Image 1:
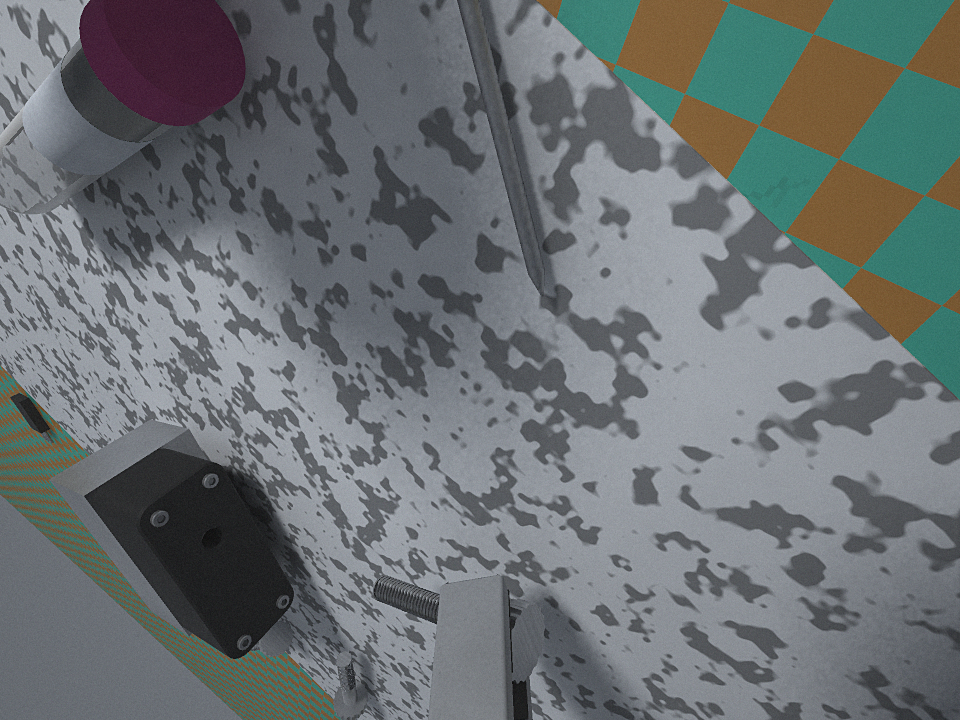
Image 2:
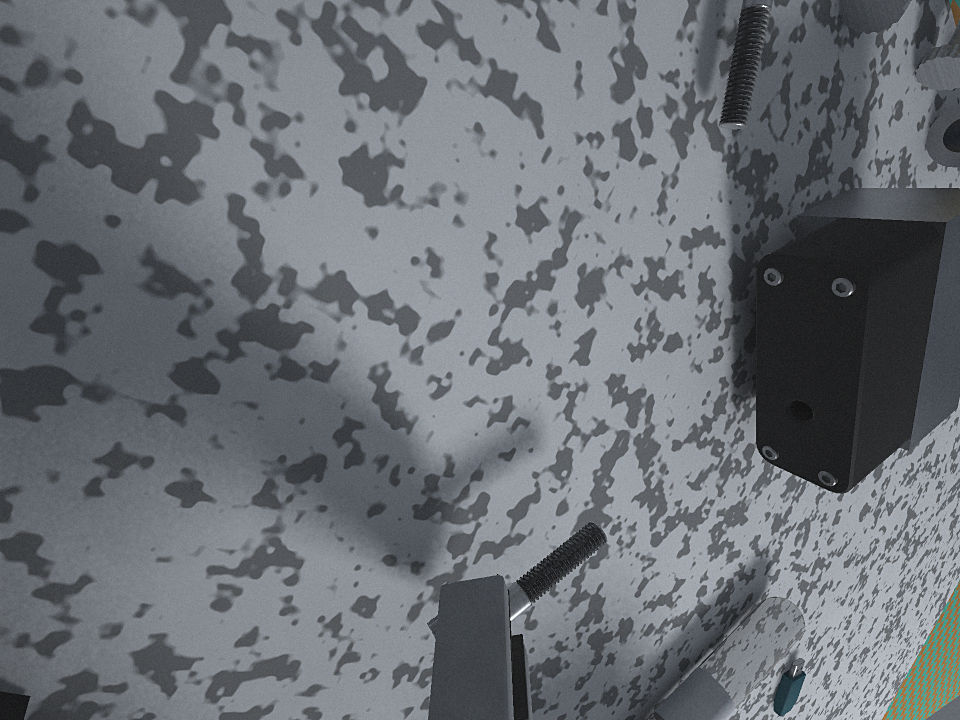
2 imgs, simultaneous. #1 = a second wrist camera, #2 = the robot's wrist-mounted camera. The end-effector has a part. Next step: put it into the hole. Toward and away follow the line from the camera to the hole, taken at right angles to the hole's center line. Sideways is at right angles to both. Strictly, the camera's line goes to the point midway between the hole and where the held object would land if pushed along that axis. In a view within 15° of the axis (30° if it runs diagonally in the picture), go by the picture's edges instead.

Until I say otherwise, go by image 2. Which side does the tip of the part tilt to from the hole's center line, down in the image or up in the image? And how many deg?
Up, 4°
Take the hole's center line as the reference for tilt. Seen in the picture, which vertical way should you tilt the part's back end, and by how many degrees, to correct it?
Up, 4°
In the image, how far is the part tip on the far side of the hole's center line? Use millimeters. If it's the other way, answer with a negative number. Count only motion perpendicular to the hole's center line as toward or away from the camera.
3.5
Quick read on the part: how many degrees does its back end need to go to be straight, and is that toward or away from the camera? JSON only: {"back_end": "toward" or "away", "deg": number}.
{"back_end": "toward", "deg": 3}
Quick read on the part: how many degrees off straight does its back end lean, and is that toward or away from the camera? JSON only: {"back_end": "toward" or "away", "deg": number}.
{"back_end": "away", "deg": 3}
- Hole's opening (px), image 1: (213, 539)
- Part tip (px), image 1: (381, 587)
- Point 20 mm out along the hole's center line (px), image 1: (251, 555)
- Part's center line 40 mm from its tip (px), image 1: (518, 639)
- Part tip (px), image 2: (598, 531)
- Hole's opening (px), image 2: (799, 412)
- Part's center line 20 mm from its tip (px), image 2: (531, 586)
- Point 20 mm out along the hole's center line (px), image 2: (751, 447)
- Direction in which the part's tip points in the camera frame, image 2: [0.81, -0.47, 0.35]
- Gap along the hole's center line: 66.2 mm
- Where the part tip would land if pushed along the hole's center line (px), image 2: (779, 405)
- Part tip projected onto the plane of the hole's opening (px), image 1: (228, 525)
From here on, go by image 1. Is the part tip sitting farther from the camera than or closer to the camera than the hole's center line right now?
Farther
